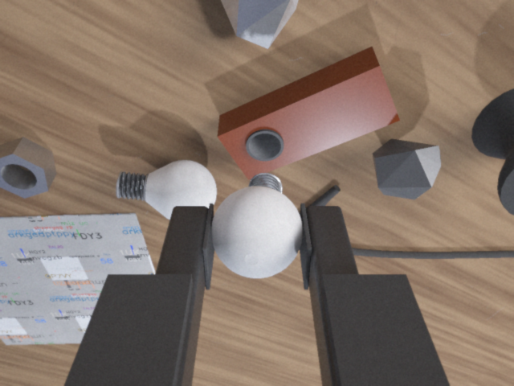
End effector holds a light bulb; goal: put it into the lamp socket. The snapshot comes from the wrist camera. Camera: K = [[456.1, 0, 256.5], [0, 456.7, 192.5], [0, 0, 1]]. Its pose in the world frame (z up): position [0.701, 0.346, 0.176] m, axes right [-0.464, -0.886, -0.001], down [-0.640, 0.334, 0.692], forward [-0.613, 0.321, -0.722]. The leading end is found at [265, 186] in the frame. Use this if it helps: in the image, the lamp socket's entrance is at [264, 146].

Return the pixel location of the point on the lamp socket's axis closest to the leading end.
[265, 187]
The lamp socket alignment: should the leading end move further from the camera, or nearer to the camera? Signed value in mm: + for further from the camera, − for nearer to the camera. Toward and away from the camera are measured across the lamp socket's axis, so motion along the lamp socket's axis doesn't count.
+0.1
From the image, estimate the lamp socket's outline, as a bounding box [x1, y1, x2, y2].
[248, 133, 281, 159]
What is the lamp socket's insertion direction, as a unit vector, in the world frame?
[0.00, 0.00, -1.00]
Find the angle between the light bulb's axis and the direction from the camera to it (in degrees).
29°
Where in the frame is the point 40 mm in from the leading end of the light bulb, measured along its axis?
[254, 245]
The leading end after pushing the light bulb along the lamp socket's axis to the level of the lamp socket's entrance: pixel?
[264, 146]
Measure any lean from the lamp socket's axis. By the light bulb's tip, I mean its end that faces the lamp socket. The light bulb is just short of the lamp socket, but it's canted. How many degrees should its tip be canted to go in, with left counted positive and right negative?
+6°
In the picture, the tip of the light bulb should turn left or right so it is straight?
left
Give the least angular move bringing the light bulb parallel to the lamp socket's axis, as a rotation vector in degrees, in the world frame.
[-1, -15, 0]
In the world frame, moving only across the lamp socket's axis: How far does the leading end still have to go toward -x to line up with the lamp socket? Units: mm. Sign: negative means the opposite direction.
+0.1
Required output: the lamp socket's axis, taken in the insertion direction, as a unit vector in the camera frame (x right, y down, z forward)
[0.00, -0.69, 0.72]
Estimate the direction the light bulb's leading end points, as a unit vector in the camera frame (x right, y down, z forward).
[0.11, -0.49, 0.86]
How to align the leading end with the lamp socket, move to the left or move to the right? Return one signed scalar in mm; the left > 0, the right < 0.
0.0
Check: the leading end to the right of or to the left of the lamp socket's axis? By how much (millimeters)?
0.0 mm
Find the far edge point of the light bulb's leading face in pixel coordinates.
[265, 201]
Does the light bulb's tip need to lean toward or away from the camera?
It needs to lean toward the camera.
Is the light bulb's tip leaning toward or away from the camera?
It's leaning away from the camera.
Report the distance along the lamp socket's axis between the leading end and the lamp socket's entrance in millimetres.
26.7 mm
